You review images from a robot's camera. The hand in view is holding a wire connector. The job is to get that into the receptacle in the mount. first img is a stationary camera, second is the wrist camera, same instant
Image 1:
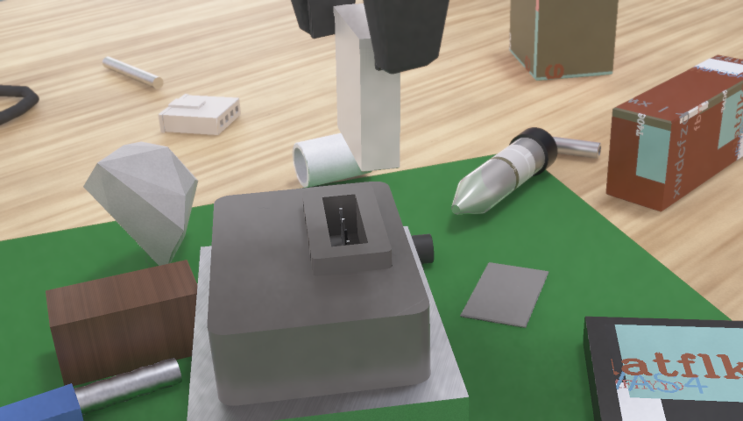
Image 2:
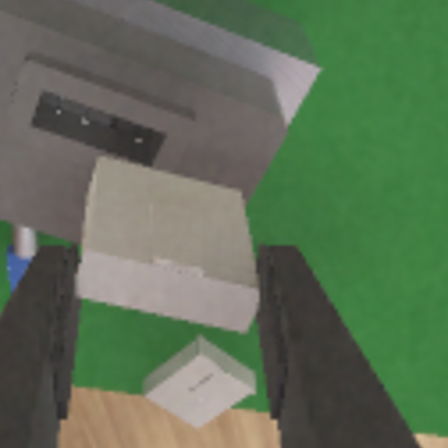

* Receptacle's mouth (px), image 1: (344, 219)
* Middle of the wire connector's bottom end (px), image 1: (367, 147)
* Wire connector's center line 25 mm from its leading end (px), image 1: (365, 40)
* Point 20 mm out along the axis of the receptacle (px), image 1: (339, 145)
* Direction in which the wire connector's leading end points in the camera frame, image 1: [0.01, 0.89, 0.45]
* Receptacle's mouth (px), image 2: (98, 129)
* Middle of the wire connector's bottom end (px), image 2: (164, 192)
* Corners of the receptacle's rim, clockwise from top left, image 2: (42, 89), (167, 134), (151, 167), (29, 125)
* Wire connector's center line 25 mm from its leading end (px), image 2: (167, 275)
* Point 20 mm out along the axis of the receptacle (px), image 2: (92, 181)
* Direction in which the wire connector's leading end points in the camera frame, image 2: [-0.02, -0.58, 0.82]
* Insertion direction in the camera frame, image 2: [-0.01, -0.61, 0.79]
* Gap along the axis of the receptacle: 24.2 mm
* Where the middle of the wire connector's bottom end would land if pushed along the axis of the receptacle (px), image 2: (163, 128)
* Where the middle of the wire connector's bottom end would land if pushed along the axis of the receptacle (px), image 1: (371, 239)
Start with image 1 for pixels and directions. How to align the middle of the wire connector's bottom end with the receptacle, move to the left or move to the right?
Left
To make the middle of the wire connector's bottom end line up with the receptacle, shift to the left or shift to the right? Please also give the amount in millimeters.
Left, 6.5 mm
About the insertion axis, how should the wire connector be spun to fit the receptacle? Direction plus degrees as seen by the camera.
CW 5.5°
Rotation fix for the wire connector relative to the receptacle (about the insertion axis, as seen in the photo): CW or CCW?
CW
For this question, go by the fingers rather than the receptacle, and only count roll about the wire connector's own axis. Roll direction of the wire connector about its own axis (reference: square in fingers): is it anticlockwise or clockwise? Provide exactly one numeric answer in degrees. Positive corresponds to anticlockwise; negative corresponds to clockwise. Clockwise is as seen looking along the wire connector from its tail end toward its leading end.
-16.7
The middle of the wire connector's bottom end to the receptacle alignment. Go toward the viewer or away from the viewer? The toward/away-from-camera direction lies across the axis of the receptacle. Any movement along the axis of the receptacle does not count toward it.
Away
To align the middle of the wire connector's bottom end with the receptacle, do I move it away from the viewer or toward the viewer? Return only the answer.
Away
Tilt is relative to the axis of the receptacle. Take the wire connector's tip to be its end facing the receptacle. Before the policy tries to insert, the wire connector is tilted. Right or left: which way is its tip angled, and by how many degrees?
Left, 2.1 degrees
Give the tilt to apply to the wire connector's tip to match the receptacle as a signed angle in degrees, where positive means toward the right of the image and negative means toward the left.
+2.1°
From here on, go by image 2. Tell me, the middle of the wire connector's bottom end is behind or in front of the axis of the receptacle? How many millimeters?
In front, 1.3 mm
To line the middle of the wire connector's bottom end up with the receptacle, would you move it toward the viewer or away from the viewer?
Away
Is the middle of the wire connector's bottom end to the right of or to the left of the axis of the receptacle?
Right
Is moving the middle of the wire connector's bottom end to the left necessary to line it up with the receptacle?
Yes
